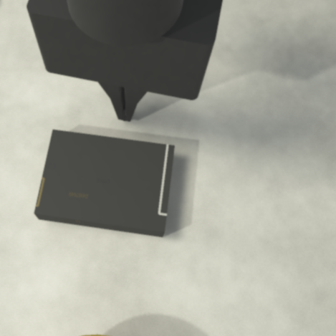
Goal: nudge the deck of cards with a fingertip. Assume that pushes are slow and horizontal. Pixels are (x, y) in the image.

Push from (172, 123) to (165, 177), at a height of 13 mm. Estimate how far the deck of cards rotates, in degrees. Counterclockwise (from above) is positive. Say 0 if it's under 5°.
-23
